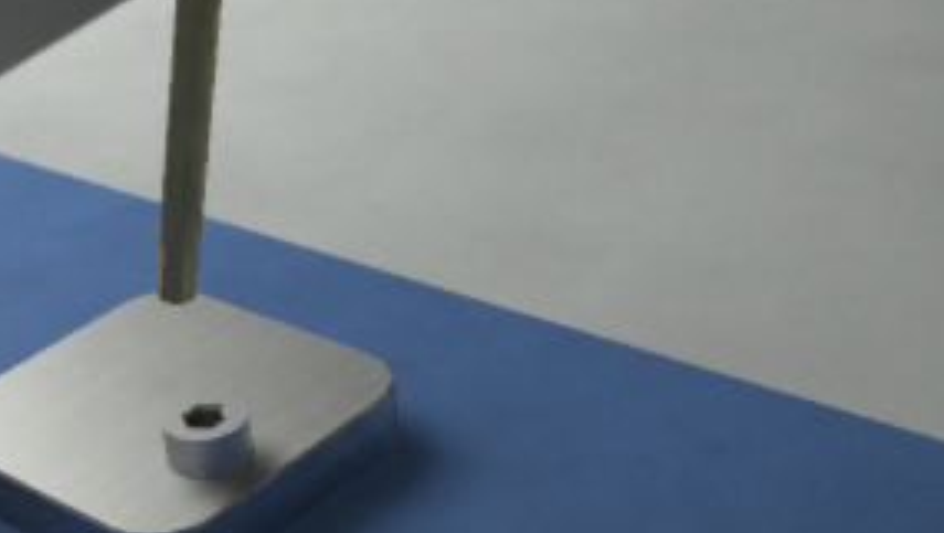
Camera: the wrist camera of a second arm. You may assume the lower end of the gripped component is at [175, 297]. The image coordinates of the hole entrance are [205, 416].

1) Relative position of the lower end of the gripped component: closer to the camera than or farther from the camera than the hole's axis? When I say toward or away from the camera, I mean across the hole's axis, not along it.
Farther
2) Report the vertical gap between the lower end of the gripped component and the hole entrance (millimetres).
22.2
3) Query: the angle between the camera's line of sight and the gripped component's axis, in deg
62
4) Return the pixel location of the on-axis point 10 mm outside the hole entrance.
[197, 365]
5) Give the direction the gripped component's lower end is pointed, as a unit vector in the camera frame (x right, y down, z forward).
[-0.07, 0.82, 0.57]
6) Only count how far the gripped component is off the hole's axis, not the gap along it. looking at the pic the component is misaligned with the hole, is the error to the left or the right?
to the left
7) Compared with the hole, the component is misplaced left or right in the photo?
Left
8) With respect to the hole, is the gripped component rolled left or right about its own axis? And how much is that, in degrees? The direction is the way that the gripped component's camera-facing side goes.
Hard to tell from this view: probably between 10 degrees left and 27 degrees right. A closer look or another angle would help.
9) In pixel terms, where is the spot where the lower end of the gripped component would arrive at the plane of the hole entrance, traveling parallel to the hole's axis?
[193, 412]
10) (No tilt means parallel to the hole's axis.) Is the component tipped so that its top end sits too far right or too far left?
right
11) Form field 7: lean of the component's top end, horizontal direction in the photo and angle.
Right, 12°
